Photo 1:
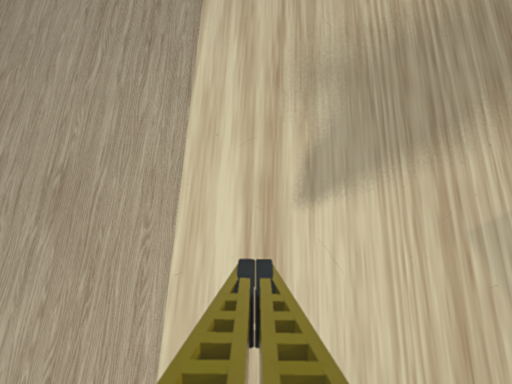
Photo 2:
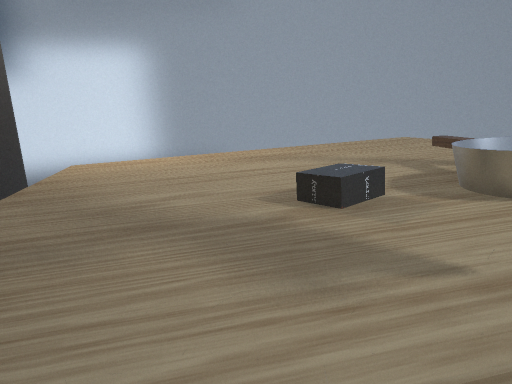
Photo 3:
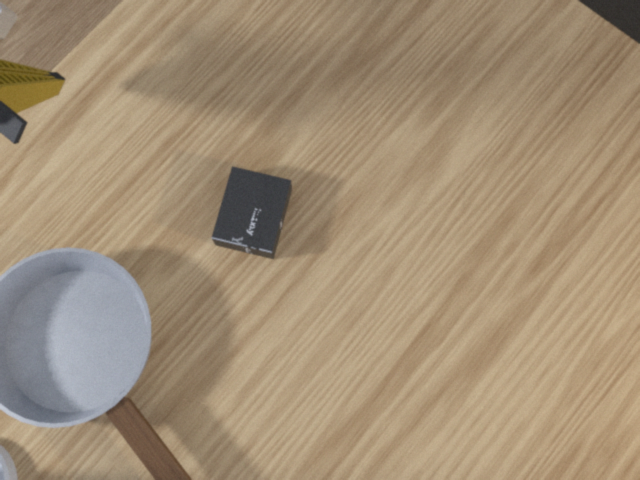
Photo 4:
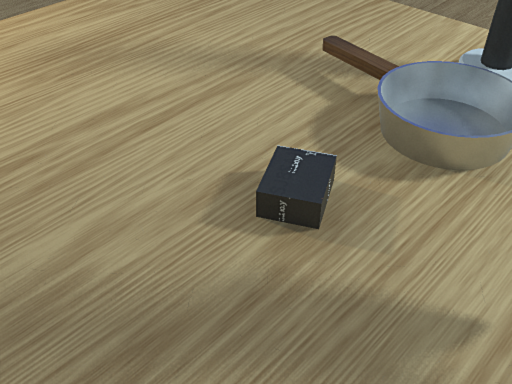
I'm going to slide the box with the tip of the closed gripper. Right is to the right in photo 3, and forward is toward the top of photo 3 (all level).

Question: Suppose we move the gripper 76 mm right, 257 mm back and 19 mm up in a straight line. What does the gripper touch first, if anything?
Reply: Nothing
